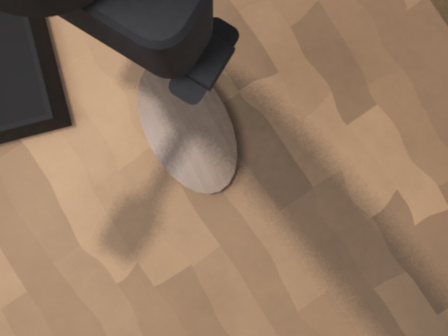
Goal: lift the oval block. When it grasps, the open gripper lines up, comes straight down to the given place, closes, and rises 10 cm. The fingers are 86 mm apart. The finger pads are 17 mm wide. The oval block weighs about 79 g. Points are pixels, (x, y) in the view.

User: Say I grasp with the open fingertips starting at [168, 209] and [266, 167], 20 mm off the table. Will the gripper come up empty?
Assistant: Yes.
